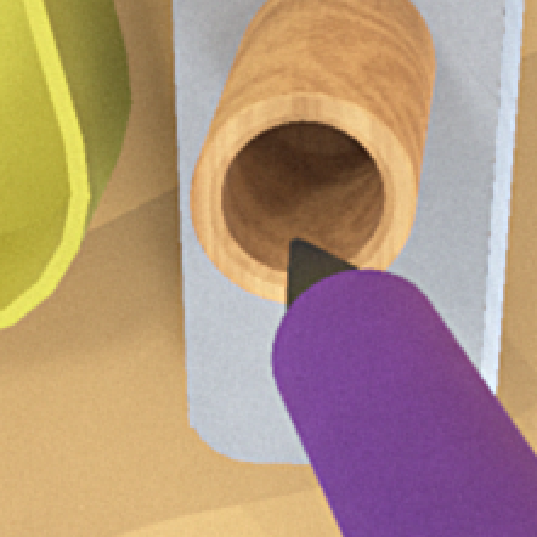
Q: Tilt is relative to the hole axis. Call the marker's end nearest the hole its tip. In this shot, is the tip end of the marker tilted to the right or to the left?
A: It's tilted to the left.
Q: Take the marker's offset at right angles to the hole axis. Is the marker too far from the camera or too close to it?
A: Too far from the camera, by 3.9 mm.
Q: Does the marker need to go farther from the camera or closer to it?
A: Closer to the camera, by 3.9 mm.
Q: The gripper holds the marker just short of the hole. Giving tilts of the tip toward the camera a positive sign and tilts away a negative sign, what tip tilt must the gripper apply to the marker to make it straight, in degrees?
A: +10°
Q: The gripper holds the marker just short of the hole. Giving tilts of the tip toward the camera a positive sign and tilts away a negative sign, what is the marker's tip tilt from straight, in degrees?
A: -10°
